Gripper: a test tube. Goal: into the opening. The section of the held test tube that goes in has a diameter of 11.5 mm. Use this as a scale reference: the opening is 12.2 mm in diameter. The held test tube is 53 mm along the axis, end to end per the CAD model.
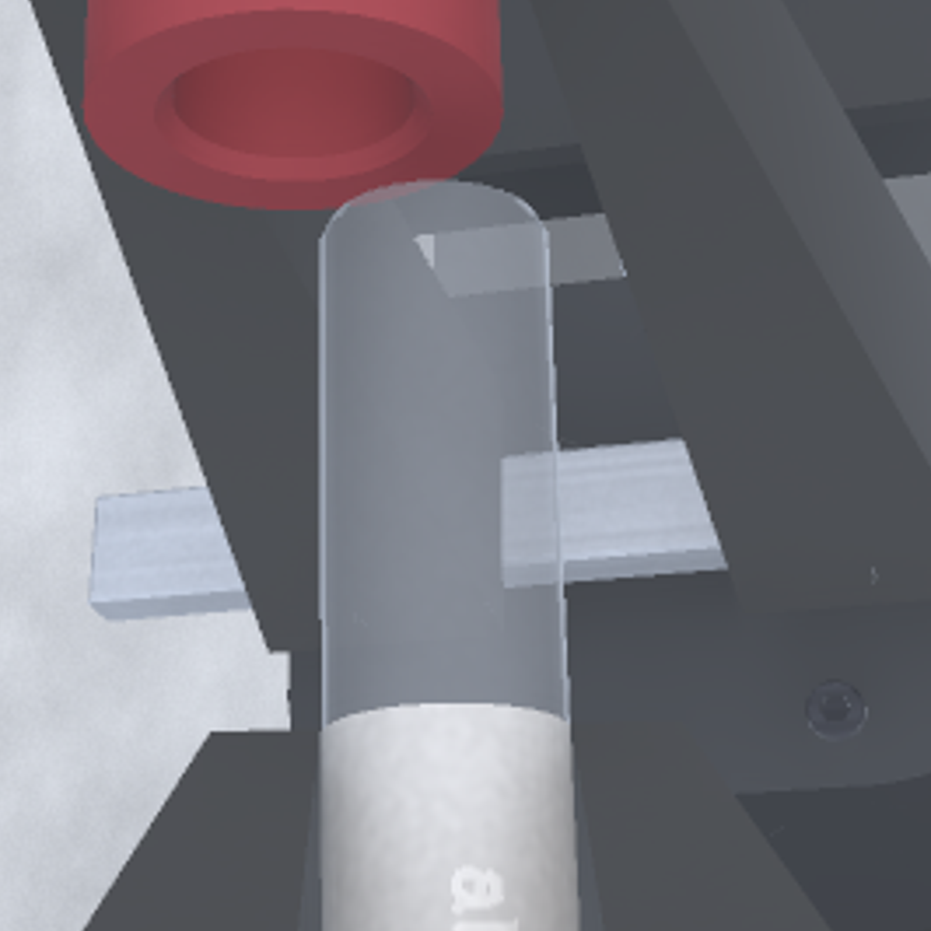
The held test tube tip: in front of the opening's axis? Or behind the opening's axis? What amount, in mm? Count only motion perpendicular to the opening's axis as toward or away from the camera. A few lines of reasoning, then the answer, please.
Tip at (433, 225), opening at (293, 117)
Gap along the axis ≈ 4.5 mm
Pushed straight in, it lands at (431, 145)
Its miss has a component of 29.2 px away from the viewer
Scale that way ≈ 9.35 px/mm
Offset = 29.2 / 9.35 = 3.1 mm
Answer: Behind, 3.1 mm
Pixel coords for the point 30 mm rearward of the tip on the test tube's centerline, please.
(447, 824)
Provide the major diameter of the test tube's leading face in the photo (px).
204 px
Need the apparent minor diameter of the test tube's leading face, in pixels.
87 px
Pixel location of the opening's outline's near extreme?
(289, 57)
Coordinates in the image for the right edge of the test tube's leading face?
(535, 224)
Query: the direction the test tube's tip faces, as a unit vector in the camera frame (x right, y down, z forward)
[-0.02, -0.92, 0.40]
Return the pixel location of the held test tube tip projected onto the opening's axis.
(293, 199)
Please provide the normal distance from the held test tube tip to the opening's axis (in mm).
7.6 mm
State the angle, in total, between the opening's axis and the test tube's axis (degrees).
1 degree
